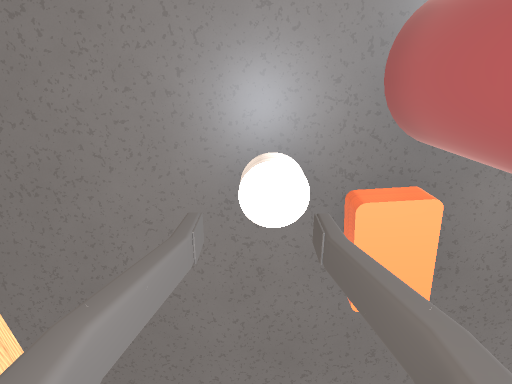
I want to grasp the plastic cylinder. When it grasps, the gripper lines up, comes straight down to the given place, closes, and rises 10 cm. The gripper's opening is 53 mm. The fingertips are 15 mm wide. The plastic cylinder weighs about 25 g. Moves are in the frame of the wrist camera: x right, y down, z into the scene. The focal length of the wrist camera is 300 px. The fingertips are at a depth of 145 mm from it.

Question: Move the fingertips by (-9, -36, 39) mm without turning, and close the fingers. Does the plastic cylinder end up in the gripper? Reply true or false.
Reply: false

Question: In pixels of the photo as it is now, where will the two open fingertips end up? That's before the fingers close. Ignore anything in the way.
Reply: (200, 161) and (286, 162)

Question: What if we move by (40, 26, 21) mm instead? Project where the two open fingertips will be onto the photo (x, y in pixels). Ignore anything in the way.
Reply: (282, 269) and (378, 269)
